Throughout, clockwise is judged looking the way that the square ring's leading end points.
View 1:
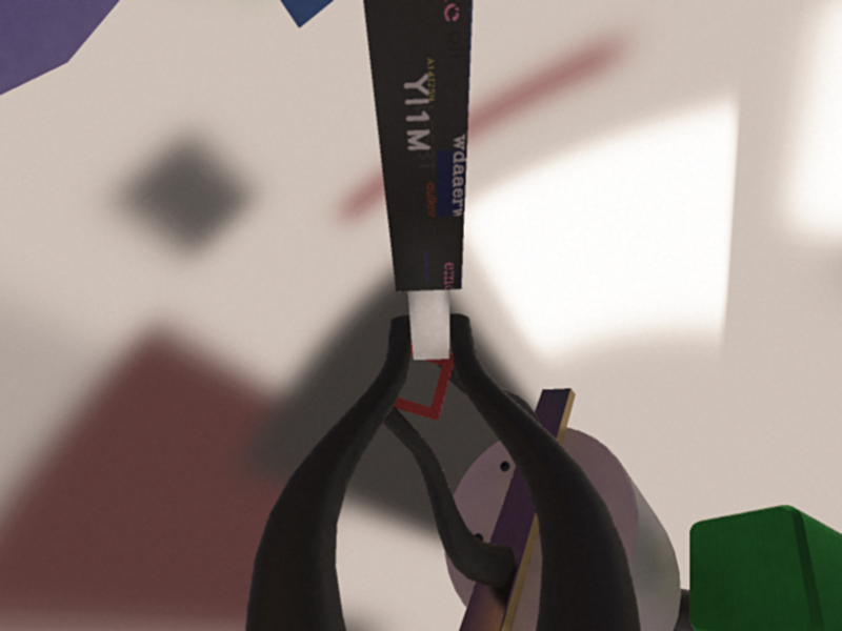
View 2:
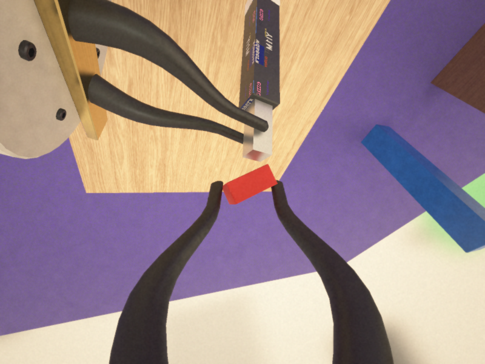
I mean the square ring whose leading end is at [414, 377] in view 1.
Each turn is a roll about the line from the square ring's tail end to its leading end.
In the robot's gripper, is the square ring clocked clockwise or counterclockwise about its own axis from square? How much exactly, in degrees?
14° clockwise

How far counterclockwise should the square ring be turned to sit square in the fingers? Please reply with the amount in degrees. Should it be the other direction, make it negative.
+14
